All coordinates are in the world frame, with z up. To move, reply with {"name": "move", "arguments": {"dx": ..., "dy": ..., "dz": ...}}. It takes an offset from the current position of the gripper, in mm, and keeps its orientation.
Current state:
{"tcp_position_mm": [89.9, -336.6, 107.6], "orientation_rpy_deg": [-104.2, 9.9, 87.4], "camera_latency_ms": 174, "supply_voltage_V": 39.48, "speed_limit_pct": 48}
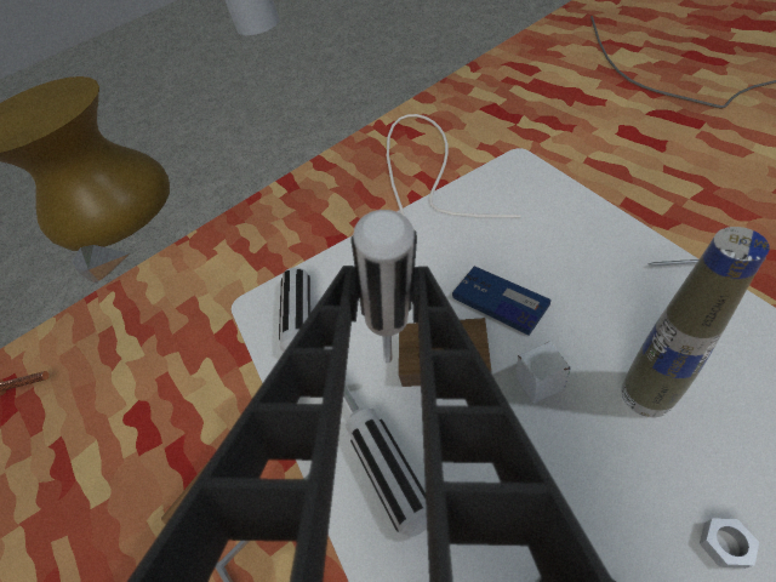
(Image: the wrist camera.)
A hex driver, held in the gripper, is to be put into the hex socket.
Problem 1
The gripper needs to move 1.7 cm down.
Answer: {"name": "move", "arguments": {"dx": 0.0, "dy": 0.0, "dz": -17.0}}
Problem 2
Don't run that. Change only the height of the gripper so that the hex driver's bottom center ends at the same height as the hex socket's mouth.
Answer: {"name": "move", "arguments": {"dx": 0.0, "dy": 0.0, "dz": -18.2}}
